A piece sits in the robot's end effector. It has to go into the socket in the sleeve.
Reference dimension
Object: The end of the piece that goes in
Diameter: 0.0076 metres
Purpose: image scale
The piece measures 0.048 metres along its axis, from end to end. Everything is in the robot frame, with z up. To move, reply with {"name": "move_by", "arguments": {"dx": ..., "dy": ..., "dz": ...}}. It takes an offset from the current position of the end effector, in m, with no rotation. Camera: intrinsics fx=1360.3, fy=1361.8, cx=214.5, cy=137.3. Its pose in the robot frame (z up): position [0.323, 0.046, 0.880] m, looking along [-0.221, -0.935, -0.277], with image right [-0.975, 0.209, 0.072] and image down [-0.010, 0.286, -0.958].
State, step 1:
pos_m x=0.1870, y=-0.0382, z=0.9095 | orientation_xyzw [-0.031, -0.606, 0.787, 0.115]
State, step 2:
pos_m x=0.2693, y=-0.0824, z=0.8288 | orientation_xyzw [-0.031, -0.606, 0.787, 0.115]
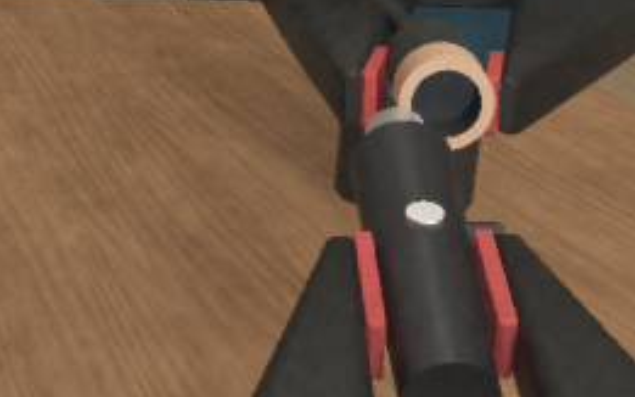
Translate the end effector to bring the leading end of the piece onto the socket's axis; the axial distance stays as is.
{"name": "move_by", "arguments": {"dx": -0.0058, "dy": 0.0016, "dz": 0.0039}}
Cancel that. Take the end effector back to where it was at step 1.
{"name": "move_by", "arguments": {"dx": -0.0823, "dy": 0.0442, "dz": 0.0807}}
